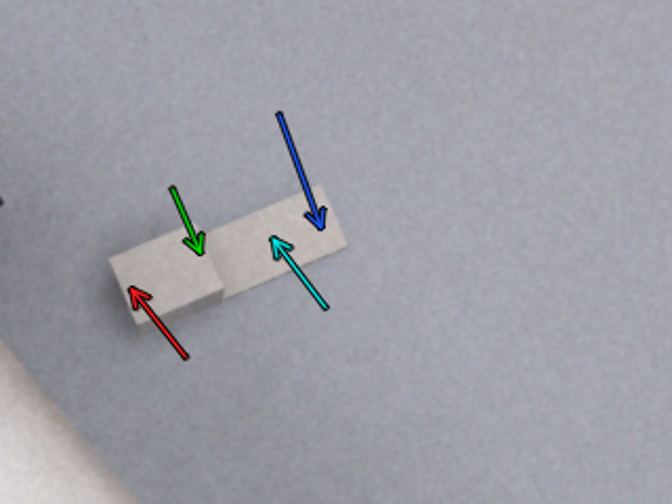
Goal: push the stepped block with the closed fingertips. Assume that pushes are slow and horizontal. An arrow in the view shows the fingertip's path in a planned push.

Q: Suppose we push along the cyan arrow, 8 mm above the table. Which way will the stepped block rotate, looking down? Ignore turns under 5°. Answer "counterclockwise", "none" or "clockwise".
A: counterclockwise
